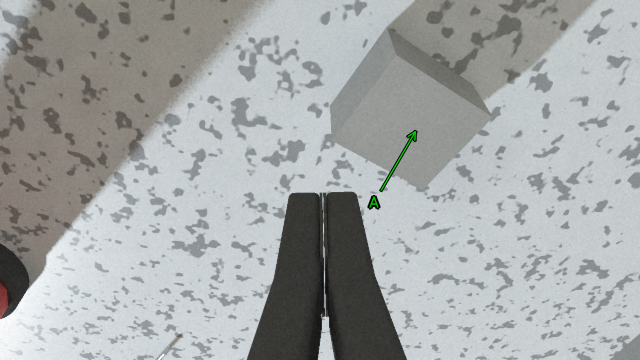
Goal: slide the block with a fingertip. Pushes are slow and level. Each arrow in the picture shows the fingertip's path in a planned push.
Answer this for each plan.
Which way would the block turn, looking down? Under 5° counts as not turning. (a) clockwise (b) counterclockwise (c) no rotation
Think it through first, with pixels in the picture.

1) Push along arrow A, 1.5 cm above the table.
Center of mass: [405, 111]
Path: [381, 190] to [415, 131]
Looking along the push, its line passes 1.4 cm right of the center of mass.
Pushing on the right turns it counterclockwise.
Answer: b
